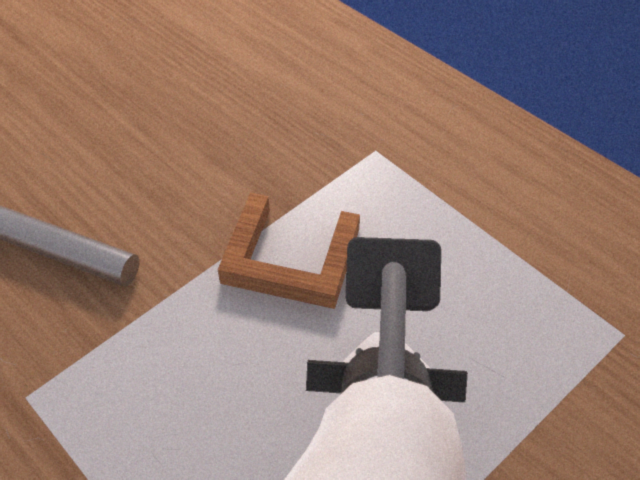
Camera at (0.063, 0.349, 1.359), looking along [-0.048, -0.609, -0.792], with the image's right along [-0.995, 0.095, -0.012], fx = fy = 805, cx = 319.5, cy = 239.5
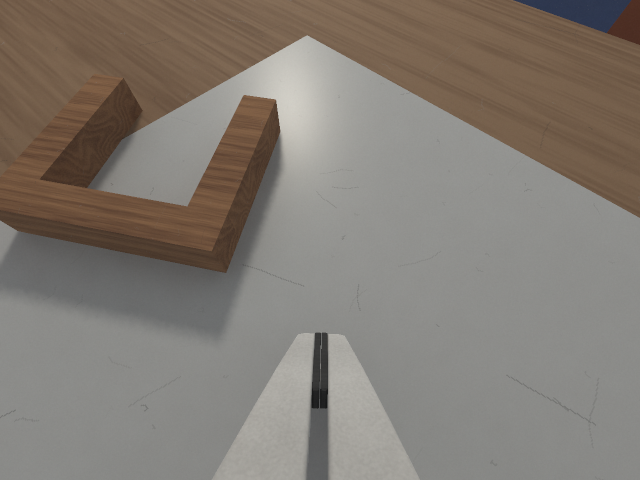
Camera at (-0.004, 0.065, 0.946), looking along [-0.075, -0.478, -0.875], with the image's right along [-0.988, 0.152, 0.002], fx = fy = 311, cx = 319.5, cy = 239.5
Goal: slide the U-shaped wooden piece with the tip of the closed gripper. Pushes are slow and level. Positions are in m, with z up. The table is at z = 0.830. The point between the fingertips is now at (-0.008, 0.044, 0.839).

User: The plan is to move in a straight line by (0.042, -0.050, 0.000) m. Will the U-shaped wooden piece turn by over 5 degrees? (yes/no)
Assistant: no
